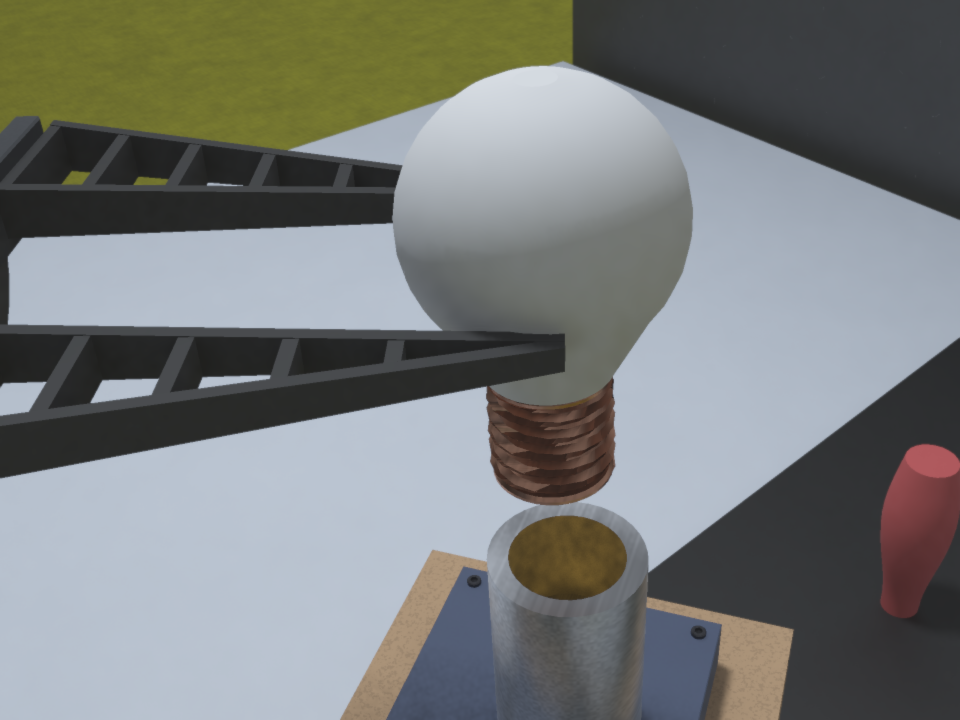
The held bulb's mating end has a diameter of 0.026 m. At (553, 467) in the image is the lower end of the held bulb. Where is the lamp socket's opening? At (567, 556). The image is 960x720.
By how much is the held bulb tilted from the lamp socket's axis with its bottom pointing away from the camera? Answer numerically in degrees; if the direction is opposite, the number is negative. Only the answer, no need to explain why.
0
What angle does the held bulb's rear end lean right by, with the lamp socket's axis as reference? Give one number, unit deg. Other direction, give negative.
-1
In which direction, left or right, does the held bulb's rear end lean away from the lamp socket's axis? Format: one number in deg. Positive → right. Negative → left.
-1
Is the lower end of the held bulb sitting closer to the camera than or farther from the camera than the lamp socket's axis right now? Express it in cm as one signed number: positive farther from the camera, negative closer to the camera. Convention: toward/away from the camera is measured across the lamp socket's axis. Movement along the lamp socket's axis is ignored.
-0.17
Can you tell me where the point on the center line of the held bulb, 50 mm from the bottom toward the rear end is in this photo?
(543, 257)
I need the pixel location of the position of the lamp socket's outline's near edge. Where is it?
(568, 600)
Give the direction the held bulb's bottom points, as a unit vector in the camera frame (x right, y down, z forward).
[0.07, 0.82, 0.57]
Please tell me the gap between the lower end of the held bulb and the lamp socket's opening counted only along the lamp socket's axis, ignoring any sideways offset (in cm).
2.73 cm
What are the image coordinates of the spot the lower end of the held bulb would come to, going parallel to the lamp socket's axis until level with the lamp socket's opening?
(554, 561)
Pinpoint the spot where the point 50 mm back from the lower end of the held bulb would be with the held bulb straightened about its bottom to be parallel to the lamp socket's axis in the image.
(549, 257)
